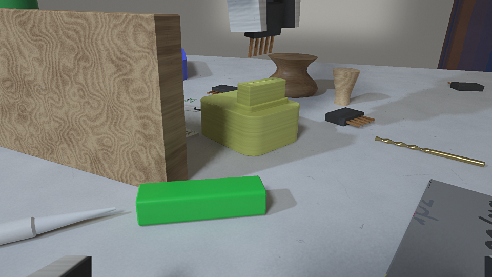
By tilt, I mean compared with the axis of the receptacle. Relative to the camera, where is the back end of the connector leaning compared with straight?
Toward the camera
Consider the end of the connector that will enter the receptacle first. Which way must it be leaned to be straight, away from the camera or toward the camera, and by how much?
Toward the camera, 6.1°
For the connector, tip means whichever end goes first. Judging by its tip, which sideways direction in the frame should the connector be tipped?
Right
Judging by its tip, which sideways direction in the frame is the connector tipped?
Left
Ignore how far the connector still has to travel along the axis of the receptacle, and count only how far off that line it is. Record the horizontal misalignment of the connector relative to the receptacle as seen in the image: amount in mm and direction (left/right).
2 mm left
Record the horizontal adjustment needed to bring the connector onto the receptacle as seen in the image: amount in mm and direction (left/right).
2 mm right
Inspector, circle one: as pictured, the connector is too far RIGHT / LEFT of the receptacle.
Left
